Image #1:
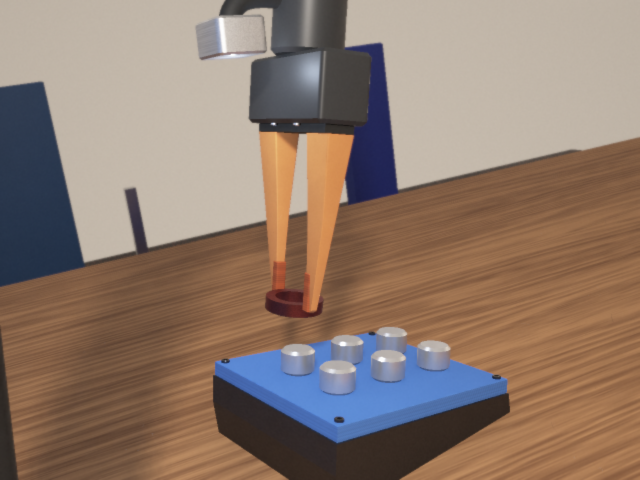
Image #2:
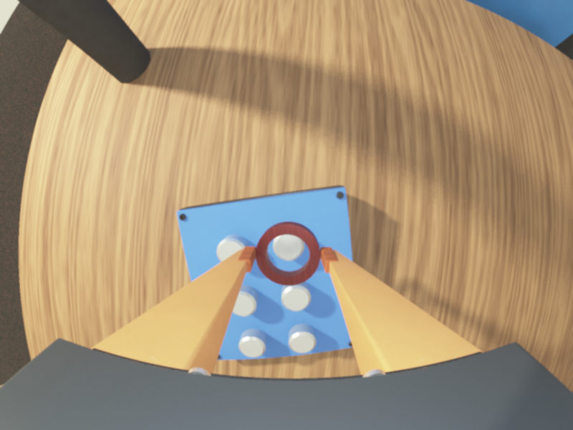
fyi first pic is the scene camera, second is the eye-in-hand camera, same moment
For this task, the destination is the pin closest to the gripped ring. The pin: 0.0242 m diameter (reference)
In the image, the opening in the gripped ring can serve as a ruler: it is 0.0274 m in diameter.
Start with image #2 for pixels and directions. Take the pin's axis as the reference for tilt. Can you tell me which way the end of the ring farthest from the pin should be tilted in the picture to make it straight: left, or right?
Right
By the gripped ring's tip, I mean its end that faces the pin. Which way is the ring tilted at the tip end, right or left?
Right
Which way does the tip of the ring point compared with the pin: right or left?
Right
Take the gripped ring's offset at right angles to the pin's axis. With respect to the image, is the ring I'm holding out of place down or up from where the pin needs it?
up
